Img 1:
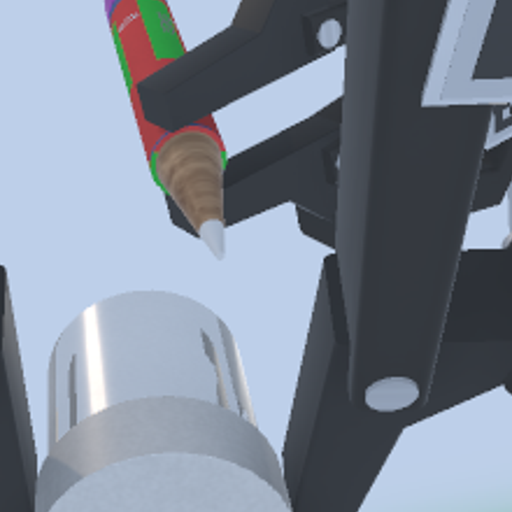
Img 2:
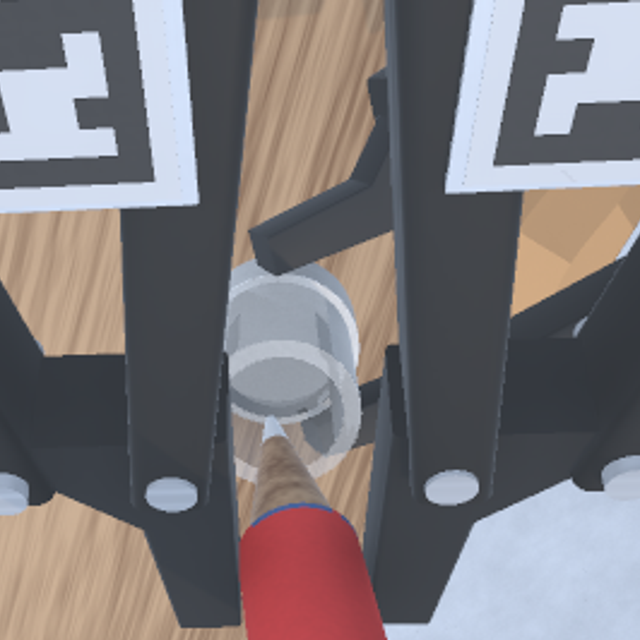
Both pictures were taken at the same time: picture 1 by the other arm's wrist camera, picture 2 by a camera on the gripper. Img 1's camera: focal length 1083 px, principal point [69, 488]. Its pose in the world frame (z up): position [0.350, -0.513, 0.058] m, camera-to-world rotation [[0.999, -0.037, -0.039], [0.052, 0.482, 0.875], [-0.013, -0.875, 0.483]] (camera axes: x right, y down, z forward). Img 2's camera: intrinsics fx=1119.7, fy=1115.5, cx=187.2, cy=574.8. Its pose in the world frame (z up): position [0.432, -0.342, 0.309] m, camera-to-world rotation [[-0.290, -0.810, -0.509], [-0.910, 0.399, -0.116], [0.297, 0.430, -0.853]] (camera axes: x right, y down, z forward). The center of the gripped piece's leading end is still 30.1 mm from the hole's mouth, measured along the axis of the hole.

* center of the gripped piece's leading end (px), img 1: [220, 256]
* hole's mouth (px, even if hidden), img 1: [144, 375]
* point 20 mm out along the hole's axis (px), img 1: [135, 303]
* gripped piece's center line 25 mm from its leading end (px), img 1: [194, 180]
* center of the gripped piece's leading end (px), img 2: [270, 420]
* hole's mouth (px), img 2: [279, 416]
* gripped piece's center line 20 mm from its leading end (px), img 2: [286, 499]
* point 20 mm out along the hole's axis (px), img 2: [281, 475]
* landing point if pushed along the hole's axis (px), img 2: [269, 335]
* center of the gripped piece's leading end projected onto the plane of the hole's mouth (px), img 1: [246, 358]
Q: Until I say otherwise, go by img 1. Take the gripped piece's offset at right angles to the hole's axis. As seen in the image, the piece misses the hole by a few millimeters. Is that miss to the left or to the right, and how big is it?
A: To the right, 14 mm
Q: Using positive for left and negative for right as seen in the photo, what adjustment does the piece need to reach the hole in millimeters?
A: +14 mm
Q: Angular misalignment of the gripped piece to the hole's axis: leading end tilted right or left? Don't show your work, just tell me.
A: right
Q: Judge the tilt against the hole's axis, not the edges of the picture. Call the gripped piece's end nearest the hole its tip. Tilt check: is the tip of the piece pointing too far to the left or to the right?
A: right
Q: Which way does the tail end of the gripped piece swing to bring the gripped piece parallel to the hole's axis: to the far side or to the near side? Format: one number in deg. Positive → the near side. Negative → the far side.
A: -5
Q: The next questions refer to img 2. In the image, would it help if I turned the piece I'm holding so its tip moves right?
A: Yes
